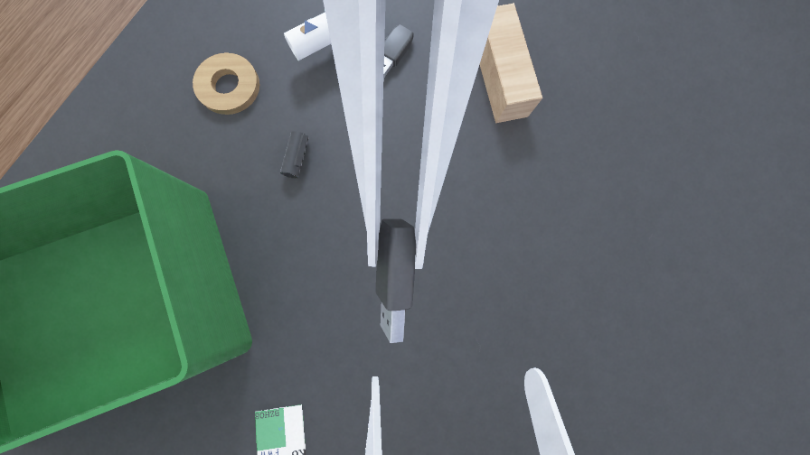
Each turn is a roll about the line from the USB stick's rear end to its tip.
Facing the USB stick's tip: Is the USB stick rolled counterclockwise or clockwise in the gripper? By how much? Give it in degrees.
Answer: clockwise, 19.0°
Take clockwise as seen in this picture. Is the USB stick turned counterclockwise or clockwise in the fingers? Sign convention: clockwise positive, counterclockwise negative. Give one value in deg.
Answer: -19.0
